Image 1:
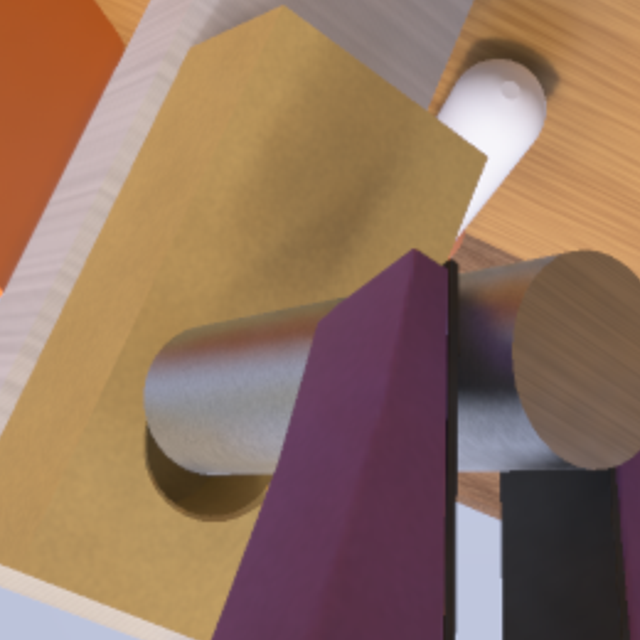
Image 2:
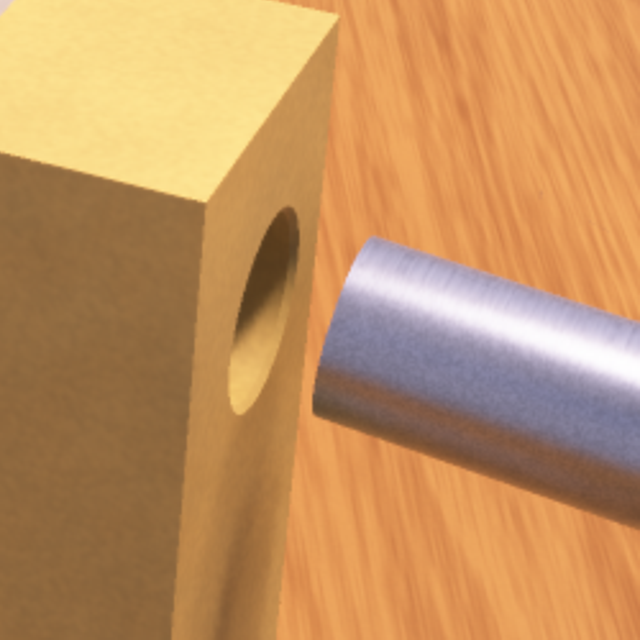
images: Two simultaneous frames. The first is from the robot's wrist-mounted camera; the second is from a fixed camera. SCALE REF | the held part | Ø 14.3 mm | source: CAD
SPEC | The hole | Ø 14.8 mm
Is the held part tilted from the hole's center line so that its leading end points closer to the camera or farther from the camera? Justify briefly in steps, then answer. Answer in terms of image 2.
If it were straight, the held part would be seen about 79° from end-on
It's seen about 81° from end-on
Its back end leans 81 - 79 = 2° farther from the camera, so its leading end points closer to the camera
=> closer
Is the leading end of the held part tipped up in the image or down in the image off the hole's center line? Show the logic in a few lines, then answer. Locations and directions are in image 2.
Leading end at (345, 326)
20 mm back along its center line: (609, 415)
If it were straight, that would be at (614, 396)
The difference has a component of 20.0 px down in the image
At about 13.87 px/mm, that's 20.0 / 13.87 = 1.4 mm
Its back end leans asin(1.4 / 20) = 4° that way, so its leading end points up in the image
=> up
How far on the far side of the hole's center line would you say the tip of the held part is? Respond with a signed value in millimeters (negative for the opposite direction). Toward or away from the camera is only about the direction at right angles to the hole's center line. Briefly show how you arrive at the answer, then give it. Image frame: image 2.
Image 2: leading end at (345, 326), hole at (264, 310)
Image 1: leading end at (213, 399), hole at (218, 442)
Let g be the gap along the axis, d the offset away from image 2's camera, and s the offset downward in image 2
s ≈ -0.4 mm
In image 2 it looks 6.0 mm out along the axis: 0.97 g + 0.22 d = 6.0
In image 1 it looks -4.0 mm across the axis (down is positive): -0.79 d - 0.61 s = -4.0
Solving: g = 5.0 mm, d = 5.4 mm
=> 5.4
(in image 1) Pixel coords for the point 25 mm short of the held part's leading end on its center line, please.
(363, 383)
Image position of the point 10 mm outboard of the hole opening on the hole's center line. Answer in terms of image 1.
(266, 447)
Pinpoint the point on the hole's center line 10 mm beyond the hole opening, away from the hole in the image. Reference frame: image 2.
(397, 344)
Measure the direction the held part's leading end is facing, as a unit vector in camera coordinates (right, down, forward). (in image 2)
[-0.89, -0.29, 0.36]
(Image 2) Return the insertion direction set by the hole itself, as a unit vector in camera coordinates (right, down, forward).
[-0.90, -0.21, 0.39]
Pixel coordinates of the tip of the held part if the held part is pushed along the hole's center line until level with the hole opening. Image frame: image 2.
(281, 309)
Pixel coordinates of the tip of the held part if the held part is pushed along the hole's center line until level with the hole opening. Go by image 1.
(191, 398)
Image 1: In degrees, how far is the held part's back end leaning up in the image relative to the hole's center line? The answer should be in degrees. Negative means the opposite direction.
4
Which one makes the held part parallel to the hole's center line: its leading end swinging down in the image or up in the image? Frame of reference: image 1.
up
